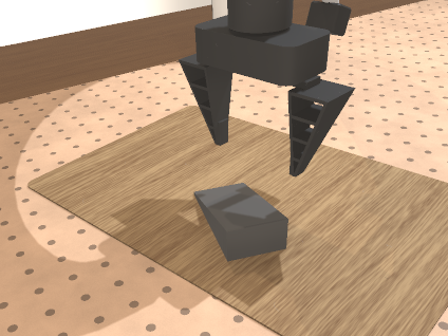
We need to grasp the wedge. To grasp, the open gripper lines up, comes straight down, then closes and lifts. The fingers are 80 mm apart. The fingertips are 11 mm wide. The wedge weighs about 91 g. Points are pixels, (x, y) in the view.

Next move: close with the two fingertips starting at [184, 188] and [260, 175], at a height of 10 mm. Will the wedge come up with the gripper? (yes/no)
no
